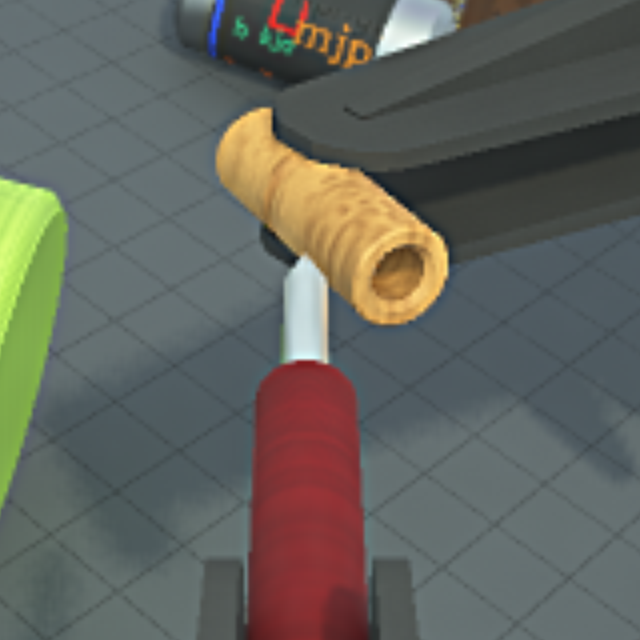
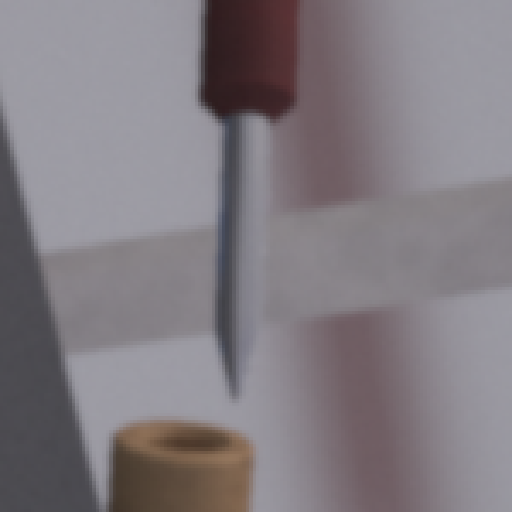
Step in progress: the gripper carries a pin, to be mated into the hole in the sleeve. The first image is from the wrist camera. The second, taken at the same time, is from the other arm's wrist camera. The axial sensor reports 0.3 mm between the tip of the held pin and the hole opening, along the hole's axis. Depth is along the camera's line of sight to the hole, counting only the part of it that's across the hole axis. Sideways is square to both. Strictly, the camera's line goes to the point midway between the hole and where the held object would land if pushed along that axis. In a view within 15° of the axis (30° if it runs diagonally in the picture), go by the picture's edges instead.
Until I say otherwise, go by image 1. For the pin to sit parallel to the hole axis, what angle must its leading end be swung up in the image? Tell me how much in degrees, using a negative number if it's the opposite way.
-19

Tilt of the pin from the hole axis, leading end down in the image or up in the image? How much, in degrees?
19 degrees up

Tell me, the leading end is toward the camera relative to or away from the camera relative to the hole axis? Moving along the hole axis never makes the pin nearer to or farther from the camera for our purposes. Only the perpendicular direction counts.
Toward

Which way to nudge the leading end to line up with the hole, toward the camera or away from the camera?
Away

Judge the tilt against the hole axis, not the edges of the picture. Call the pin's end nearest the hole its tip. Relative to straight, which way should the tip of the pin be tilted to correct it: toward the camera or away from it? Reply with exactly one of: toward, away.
toward

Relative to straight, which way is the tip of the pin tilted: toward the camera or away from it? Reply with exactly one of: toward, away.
away
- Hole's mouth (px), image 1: (402, 278)
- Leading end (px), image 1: (305, 256)
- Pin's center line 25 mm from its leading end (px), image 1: (306, 395)
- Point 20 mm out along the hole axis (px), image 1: (513, 376)
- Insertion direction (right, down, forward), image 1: [-0.41, -0.38, 0.83]
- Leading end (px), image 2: (235, 401)
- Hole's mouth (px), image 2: (183, 438)
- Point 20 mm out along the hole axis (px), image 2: (202, 175)
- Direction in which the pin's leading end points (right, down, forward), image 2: [-0.06, 0.96, -0.27]
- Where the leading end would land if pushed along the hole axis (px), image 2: (235, 404)
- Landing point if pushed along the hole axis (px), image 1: (303, 255)
